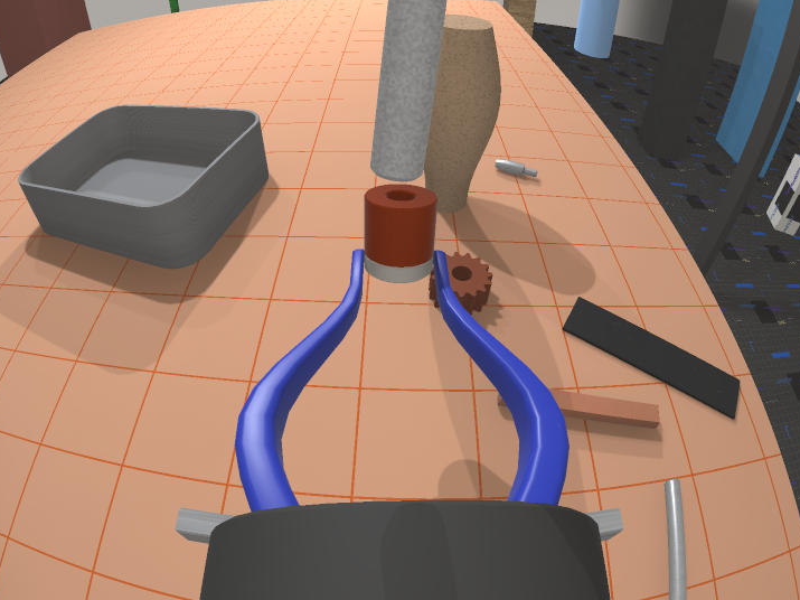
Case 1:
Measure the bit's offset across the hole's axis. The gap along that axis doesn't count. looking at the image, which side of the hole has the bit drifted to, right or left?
left
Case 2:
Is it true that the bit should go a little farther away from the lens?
Yes
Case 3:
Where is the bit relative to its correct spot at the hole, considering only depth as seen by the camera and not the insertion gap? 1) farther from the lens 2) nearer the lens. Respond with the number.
2
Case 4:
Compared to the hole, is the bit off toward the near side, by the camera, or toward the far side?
Toward the near side, 69.2 mm.
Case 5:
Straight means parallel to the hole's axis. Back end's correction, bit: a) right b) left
b
